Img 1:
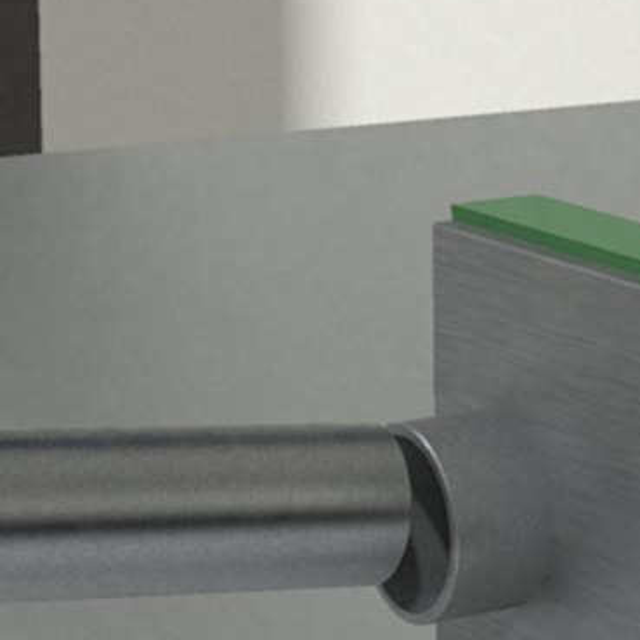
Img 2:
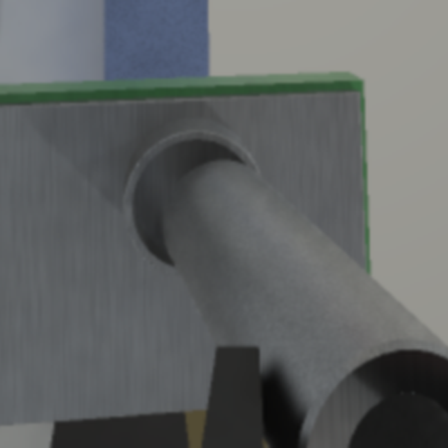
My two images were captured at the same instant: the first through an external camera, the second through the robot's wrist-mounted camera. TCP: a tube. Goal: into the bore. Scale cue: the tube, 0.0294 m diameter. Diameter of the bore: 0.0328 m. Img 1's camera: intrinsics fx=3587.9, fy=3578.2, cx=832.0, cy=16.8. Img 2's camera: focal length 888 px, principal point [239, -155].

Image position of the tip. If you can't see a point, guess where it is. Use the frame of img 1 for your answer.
[369, 503]

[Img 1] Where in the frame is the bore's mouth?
[404, 524]

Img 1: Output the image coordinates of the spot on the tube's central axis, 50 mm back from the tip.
[113, 511]

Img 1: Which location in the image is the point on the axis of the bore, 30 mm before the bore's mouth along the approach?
[256, 550]

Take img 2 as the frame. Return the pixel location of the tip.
[220, 220]

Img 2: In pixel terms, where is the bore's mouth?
[195, 204]

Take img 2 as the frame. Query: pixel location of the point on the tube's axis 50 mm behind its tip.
[276, 294]

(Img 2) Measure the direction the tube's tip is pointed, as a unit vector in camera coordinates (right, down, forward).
[-0.24, 0.12, 0.96]

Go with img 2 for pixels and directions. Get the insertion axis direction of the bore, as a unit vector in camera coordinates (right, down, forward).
[-0.12, 0.12, 0.99]

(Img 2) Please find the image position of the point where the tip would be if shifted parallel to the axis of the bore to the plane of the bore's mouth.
[217, 211]

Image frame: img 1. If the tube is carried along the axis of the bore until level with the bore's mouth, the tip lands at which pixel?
[410, 496]

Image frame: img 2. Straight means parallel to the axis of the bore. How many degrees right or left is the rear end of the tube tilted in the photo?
7.0° right.

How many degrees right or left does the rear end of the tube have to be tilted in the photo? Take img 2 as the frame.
7.0° left.

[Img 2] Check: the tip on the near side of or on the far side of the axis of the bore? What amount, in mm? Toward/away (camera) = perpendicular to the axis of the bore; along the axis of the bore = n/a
Far side, 3.5 mm

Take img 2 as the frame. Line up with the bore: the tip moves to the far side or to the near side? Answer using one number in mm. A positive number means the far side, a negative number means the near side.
-3.5

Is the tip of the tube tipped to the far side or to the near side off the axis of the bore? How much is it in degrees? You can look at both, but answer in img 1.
Far side, 2.2 degrees

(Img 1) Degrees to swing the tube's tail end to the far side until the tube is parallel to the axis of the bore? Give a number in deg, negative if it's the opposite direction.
2.2
